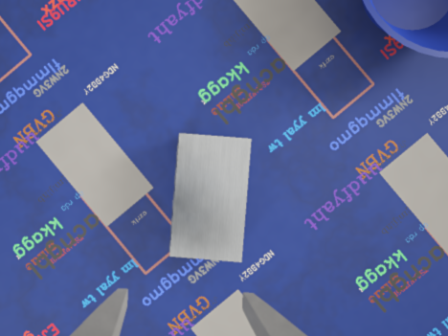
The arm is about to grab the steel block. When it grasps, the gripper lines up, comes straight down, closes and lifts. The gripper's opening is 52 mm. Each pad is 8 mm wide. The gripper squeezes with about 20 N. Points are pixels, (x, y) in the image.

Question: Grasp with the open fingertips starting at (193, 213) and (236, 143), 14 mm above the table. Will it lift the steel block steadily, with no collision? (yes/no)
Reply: no
